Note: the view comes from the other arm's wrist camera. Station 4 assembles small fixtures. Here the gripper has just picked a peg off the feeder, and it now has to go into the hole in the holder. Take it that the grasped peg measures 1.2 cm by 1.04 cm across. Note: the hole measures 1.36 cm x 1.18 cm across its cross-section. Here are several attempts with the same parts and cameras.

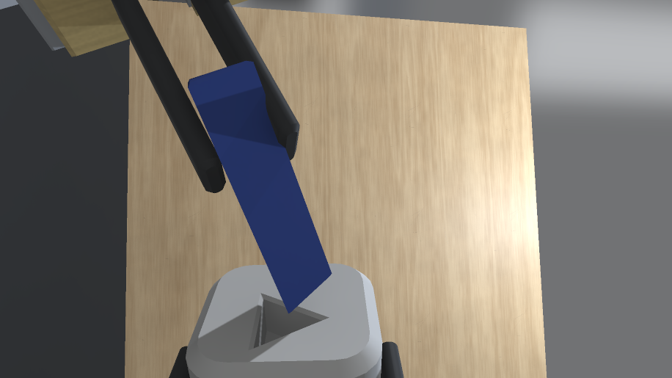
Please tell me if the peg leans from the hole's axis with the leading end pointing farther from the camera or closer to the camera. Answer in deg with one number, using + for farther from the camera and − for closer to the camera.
-3.1

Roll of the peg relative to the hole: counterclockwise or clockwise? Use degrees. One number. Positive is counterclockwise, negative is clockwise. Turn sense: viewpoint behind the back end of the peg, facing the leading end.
17.7

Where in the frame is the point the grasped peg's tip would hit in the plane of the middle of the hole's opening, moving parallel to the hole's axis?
(300, 306)

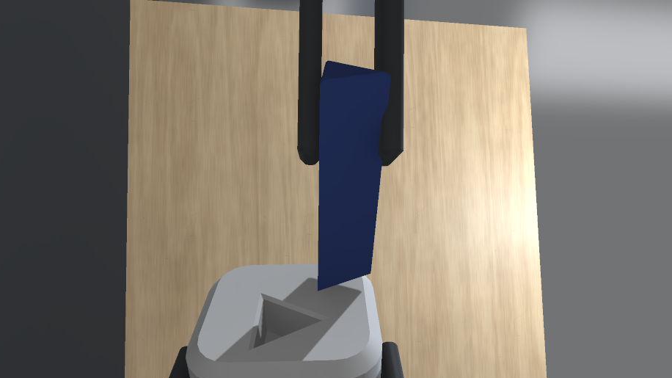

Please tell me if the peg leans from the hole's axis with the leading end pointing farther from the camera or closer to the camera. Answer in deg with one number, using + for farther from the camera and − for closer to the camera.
7.6

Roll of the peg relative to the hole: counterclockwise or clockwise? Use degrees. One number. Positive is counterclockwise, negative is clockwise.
-4.1

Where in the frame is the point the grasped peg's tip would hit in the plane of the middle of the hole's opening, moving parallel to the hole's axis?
(337, 282)

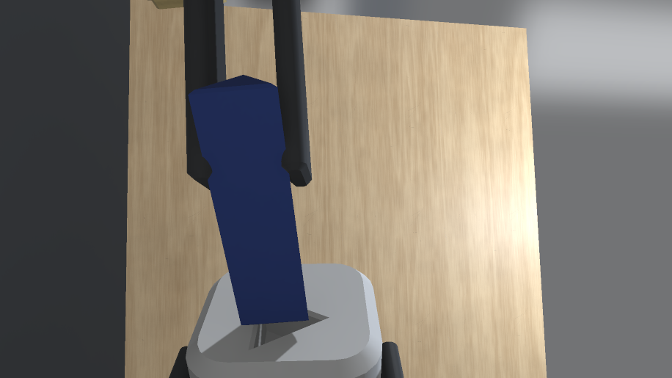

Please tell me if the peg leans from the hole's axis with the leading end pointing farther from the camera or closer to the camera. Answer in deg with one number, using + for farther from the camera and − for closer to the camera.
0.3

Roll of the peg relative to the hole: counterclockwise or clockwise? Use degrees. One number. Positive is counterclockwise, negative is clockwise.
-29.7

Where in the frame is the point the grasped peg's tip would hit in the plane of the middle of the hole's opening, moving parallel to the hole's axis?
(277, 318)

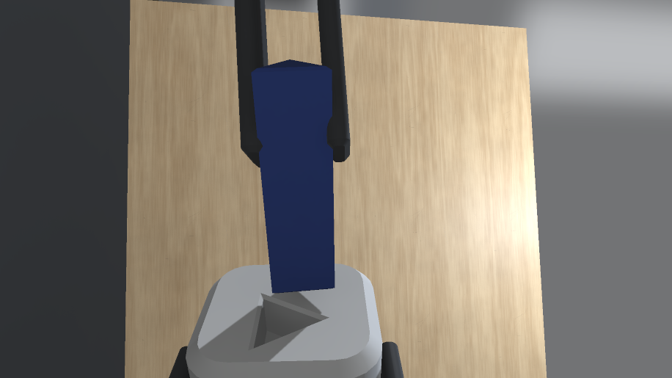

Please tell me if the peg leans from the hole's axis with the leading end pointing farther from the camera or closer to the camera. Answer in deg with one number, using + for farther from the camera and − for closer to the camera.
0.1

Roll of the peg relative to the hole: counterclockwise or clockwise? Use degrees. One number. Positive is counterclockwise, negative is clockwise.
-24.1

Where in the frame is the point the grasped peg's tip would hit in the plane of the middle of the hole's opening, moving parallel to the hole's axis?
(303, 292)

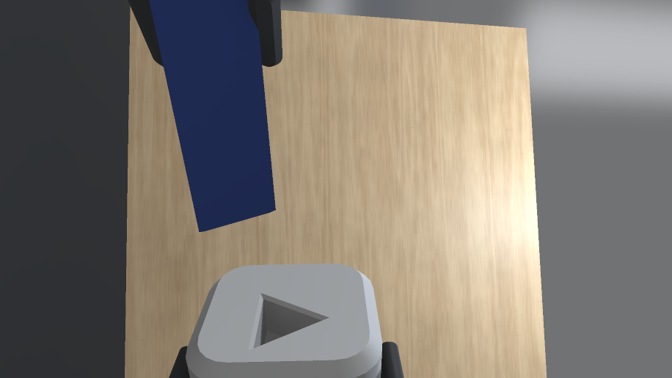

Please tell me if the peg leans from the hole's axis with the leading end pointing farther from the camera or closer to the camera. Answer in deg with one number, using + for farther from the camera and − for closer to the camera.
6.0

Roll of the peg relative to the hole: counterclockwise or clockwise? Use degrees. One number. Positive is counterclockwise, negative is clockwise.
-1.9

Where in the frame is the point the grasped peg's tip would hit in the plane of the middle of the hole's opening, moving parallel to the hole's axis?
(247, 327)

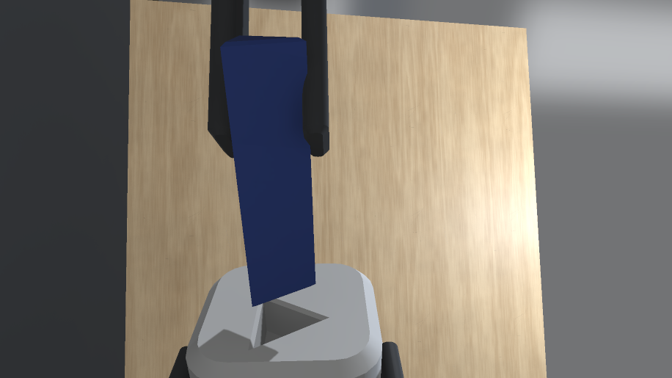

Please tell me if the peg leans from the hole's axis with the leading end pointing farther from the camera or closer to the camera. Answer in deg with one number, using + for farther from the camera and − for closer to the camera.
0.0

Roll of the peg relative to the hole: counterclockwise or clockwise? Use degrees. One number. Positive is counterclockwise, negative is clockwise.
0.0

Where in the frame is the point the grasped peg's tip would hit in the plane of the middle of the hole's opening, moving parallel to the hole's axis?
(279, 318)

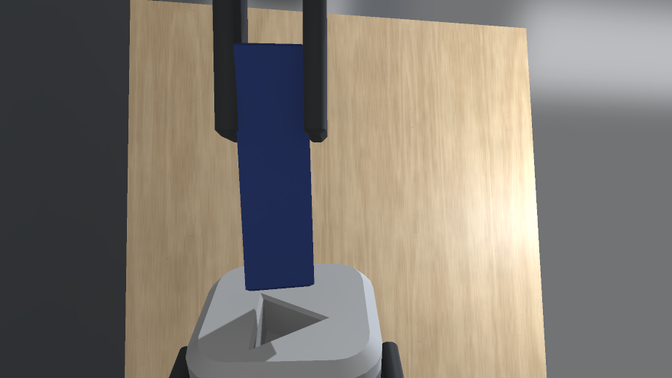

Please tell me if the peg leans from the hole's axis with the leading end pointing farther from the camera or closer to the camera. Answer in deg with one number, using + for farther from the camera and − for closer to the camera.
-18.0

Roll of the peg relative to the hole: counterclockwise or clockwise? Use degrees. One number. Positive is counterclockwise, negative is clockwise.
-19.5

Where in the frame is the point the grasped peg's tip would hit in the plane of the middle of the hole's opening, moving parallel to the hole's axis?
(281, 312)
